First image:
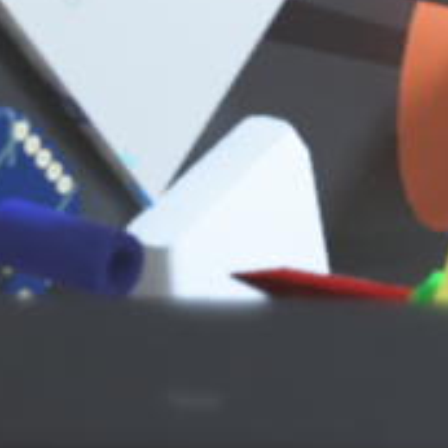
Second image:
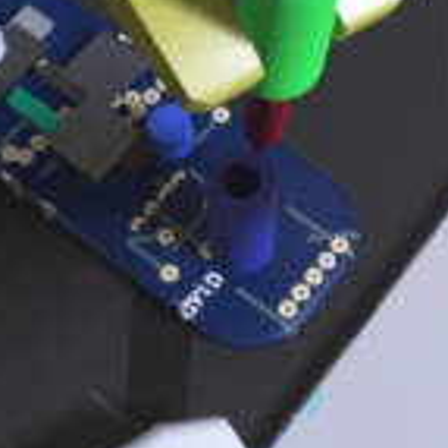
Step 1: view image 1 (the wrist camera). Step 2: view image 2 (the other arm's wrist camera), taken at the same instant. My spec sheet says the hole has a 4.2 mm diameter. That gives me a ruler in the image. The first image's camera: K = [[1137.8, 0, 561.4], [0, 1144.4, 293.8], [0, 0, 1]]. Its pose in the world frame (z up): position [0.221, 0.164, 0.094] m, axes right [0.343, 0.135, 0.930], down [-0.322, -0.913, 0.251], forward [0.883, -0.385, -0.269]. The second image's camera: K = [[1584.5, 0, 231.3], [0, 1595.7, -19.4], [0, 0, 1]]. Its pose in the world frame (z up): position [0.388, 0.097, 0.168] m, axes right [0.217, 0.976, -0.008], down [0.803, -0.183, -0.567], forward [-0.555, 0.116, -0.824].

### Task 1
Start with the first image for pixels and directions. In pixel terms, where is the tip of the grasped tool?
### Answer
(229, 274)
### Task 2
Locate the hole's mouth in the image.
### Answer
(121, 266)
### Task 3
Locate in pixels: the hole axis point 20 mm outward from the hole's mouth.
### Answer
(284, 315)
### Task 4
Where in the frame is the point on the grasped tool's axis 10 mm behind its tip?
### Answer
(318, 291)
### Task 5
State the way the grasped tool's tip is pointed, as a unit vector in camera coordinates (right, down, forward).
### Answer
[-0.97, -0.17, 0.16]
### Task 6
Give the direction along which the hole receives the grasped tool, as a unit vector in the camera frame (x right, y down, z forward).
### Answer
[-0.93, -0.25, 0.27]
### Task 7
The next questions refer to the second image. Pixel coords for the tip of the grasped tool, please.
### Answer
(258, 150)
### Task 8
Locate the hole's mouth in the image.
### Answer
(240, 180)
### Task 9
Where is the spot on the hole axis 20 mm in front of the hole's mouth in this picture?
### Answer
(240, 82)
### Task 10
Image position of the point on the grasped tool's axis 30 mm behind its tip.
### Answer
(284, 15)
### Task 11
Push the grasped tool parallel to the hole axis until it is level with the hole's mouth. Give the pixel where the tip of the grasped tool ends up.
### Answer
(257, 202)
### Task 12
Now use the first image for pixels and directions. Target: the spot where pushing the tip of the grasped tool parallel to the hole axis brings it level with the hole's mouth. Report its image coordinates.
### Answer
(139, 248)
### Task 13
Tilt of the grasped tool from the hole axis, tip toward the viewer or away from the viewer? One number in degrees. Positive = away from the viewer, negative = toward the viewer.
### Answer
-6
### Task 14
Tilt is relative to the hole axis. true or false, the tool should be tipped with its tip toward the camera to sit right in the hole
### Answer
false
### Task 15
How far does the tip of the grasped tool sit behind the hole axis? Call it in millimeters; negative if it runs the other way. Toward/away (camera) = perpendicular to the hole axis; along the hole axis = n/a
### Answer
+2.0
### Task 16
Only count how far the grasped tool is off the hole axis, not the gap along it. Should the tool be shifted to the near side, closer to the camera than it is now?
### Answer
Yes
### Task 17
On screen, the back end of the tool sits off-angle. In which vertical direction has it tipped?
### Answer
Up
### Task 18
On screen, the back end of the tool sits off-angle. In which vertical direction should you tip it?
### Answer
Down
